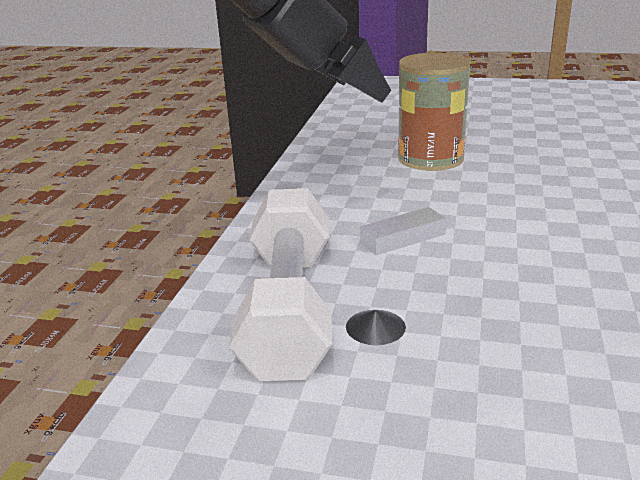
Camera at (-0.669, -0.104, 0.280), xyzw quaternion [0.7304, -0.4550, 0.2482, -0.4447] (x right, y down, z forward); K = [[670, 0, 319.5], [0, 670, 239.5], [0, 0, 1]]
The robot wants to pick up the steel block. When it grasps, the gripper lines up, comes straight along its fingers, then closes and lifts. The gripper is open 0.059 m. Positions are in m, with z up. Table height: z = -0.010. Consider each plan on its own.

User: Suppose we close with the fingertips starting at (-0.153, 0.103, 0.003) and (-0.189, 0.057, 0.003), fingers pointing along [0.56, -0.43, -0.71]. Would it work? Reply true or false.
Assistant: true

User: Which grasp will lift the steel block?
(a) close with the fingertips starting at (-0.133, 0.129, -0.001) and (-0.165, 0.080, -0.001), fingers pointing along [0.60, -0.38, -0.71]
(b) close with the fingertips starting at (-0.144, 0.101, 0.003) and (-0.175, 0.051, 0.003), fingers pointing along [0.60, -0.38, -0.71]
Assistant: (b)

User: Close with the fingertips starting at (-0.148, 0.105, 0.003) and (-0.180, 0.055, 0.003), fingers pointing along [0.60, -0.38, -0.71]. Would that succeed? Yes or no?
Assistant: Yes

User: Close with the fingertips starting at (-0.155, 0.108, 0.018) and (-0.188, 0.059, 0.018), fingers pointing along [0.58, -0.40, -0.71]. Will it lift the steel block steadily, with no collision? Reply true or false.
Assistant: false

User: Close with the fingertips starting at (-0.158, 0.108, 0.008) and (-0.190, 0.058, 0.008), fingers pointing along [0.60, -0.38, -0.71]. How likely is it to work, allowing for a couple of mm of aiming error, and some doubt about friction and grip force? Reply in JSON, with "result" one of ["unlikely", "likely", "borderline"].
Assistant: {"result": "borderline"}
